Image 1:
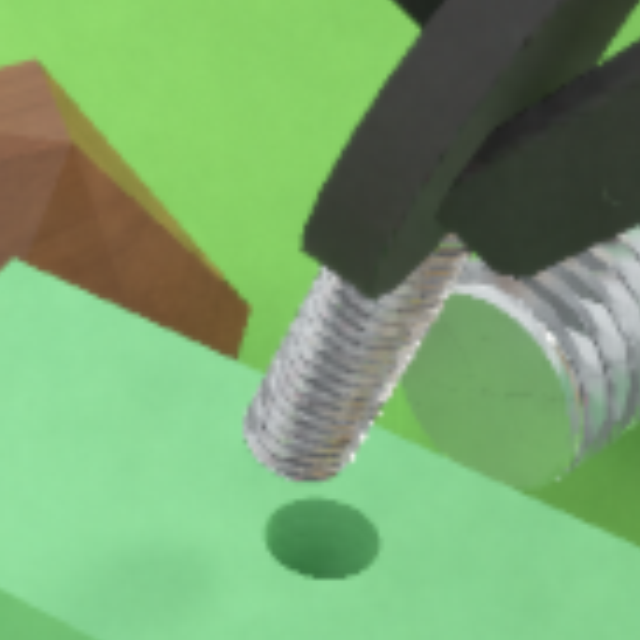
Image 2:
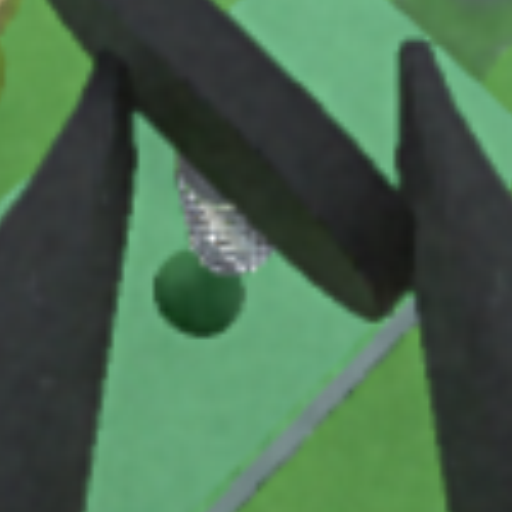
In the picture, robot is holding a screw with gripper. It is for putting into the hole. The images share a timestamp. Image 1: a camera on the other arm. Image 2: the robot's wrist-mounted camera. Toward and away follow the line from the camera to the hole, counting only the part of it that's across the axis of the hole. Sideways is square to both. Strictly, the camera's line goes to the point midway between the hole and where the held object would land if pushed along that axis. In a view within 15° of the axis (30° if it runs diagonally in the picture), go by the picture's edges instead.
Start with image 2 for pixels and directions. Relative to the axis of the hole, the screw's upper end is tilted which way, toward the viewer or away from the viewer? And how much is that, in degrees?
13° toward
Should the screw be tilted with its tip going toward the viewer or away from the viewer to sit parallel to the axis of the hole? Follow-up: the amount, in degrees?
13° toward
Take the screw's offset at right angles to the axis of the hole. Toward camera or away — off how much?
3.8 mm away from the camera.
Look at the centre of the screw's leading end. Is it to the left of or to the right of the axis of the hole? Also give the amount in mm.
0.3 mm right
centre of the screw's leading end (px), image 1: (295, 440)
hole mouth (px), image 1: (322, 538)
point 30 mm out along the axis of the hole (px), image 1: (373, 271)
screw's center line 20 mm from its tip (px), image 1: (379, 290)
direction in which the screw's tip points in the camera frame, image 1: [-0.19, 0.52, 0.83]
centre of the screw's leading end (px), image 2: (233, 229)
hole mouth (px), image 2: (199, 291)
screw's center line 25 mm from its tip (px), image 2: (229, 172)
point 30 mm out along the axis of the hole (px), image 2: (252, 186)
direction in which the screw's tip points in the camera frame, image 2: [0.00, 0.39, 0.92]
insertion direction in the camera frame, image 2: [-0.20, 0.52, 0.83]
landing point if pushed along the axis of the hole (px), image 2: (216, 263)
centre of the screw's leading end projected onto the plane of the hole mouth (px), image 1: (280, 526)
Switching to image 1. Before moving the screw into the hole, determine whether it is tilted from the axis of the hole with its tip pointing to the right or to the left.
left
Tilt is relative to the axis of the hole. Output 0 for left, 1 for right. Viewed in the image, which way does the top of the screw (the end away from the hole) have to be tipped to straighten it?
0
